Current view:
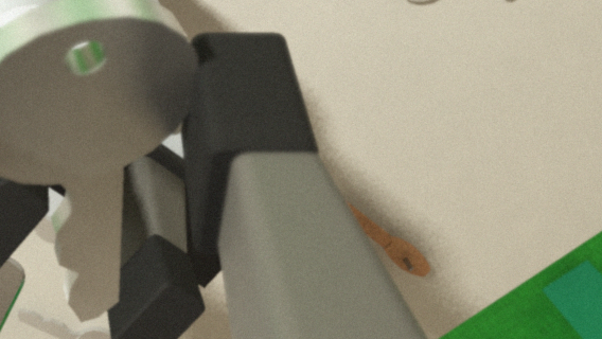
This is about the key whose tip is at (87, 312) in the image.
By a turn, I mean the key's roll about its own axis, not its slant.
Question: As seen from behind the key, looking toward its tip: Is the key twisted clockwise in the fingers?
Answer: no
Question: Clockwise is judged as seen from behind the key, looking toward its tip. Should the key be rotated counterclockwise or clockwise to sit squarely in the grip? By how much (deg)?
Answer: clockwise, 17°
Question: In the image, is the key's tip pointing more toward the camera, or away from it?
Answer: away
